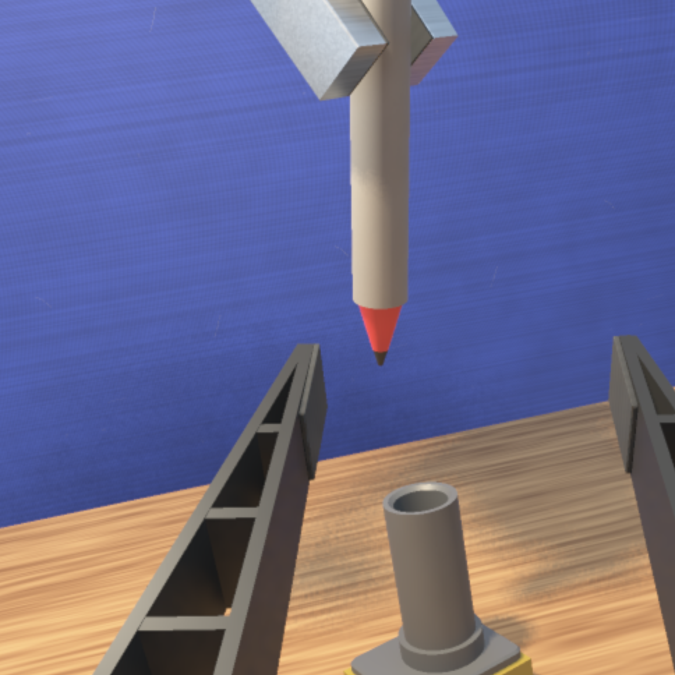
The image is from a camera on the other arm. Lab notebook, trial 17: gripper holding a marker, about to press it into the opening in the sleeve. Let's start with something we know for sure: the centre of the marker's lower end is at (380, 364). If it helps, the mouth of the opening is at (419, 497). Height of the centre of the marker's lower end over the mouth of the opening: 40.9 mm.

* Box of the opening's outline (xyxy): [392, 486, 447, 510]
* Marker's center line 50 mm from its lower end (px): (380, 195)
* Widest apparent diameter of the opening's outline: 56 px
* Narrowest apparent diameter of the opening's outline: 23 px
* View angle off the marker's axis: 65 degrees
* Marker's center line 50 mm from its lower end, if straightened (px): (353, 192)
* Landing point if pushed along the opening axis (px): (400, 492)
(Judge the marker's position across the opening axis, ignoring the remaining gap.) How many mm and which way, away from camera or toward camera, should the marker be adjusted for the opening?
6 mm toward the camera.
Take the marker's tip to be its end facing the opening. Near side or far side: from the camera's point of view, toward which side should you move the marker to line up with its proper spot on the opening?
Near side
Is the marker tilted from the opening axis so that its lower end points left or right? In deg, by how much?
Left, 8 degrees
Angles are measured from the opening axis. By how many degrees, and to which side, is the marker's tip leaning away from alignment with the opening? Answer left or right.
8 degrees, left
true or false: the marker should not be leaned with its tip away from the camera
true
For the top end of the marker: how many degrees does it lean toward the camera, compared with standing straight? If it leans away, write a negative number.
+9°
